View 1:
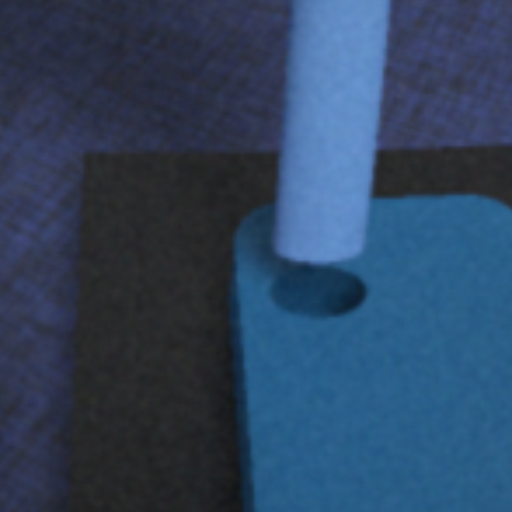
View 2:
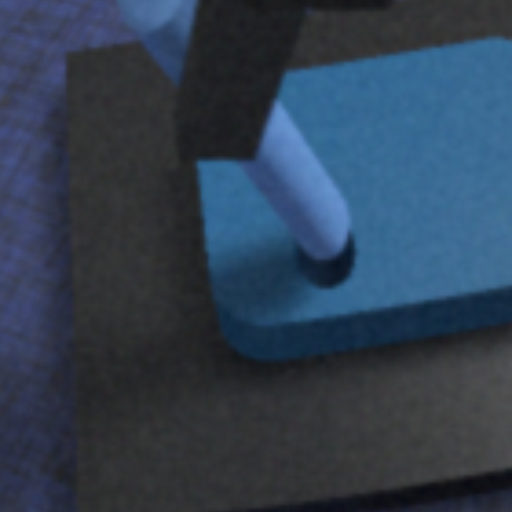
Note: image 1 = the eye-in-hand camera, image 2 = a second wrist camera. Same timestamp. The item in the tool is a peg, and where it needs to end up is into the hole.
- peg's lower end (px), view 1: [318, 251]
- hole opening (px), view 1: [318, 291]
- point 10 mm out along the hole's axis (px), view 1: [326, 253]
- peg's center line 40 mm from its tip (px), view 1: [339, 12]
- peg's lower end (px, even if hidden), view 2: [324, 223]
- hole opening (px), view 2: [324, 248]
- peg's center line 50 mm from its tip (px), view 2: [201, 54]
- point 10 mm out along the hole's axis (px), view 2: [323, 218]
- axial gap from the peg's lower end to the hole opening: 11 mm
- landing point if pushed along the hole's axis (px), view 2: [324, 255]
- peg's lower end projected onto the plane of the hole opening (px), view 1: [309, 291]
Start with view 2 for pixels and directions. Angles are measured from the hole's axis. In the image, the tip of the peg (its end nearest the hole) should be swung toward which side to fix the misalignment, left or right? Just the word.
left
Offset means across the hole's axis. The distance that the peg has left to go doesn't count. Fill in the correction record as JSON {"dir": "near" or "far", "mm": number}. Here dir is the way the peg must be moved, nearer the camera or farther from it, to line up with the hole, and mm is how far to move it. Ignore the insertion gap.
{"dir": "far", "mm": 1}
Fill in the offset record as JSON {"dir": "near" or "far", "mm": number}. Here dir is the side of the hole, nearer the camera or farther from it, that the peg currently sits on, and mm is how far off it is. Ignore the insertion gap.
{"dir": "near", "mm": 1}
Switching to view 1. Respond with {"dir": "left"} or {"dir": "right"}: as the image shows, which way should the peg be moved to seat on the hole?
{"dir": "right"}
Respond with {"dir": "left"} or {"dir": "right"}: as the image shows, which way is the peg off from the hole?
{"dir": "left"}
